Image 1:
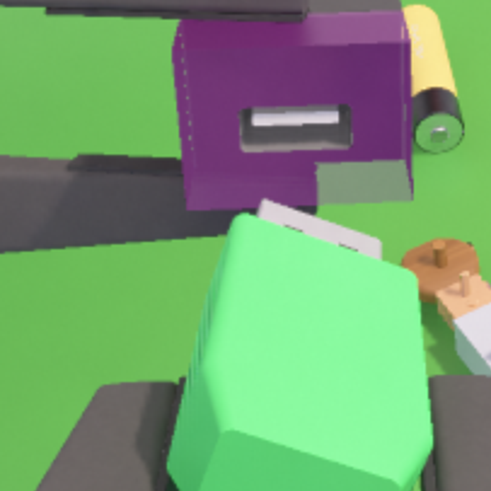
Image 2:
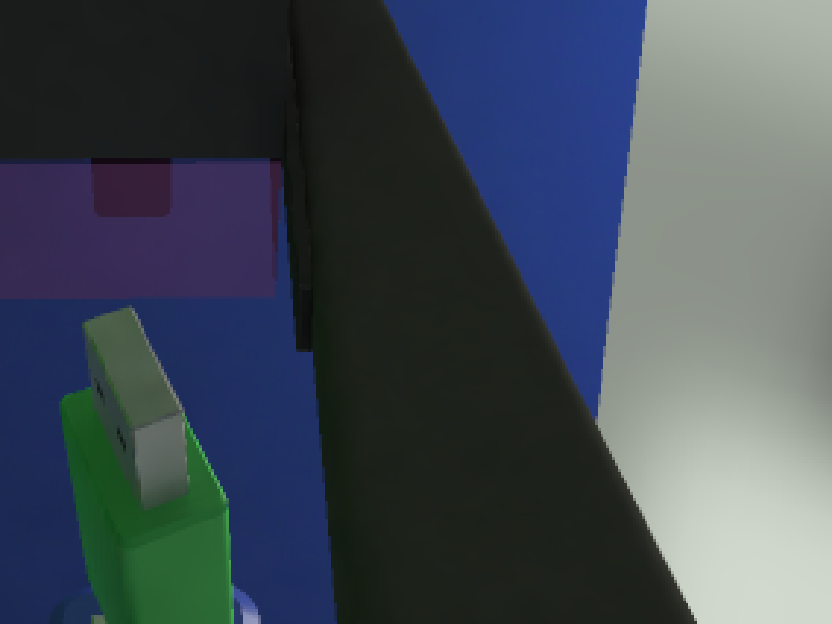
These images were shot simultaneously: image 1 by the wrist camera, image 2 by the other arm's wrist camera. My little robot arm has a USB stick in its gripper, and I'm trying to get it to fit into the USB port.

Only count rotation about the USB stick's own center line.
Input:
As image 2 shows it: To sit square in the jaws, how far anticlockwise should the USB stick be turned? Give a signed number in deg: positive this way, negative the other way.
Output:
-21
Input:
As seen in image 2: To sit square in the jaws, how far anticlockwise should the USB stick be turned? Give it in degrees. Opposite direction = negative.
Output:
-21
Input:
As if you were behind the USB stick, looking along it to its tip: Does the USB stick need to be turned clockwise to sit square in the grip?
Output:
no
